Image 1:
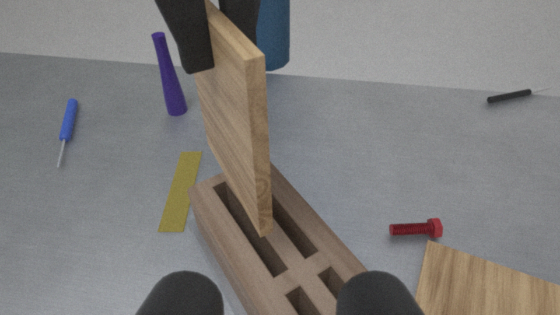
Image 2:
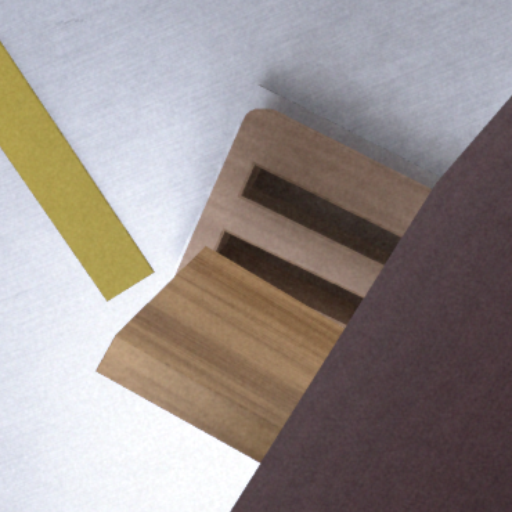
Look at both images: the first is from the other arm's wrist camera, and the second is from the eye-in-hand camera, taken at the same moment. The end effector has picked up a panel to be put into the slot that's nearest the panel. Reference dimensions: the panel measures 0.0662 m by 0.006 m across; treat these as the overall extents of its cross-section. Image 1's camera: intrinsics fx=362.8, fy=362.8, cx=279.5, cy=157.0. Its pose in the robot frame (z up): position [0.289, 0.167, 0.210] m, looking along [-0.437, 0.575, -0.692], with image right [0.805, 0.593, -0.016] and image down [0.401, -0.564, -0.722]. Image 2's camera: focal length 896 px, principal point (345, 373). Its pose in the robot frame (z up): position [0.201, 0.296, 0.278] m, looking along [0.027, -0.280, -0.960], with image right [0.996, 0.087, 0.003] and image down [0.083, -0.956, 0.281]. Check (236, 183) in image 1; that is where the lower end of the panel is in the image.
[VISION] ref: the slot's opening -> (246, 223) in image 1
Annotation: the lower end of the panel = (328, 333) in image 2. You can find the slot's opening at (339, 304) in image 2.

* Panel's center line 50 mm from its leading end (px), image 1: (224, 95)

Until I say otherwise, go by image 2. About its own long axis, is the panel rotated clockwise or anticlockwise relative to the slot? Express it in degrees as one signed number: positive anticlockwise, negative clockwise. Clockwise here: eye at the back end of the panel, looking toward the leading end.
-5

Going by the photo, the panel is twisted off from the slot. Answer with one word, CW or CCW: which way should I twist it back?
CCW
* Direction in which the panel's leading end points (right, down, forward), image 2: [0.00, -0.28, 0.96]
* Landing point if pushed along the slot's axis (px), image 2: (329, 305)
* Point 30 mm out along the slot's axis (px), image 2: (338, 332)
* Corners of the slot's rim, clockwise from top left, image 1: (212, 186), (224, 180), (288, 268), (273, 277)
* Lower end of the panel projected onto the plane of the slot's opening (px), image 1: (242, 221)

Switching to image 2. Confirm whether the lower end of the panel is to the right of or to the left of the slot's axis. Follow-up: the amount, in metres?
Left, 0.0025 m

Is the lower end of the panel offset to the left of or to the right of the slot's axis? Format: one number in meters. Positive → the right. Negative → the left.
-0.0025
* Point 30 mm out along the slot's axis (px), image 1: (241, 185)
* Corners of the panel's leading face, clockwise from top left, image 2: (205, 245), (457, 395), (443, 416), (192, 268)

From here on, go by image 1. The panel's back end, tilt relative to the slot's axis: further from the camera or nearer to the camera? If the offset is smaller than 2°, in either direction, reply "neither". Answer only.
neither
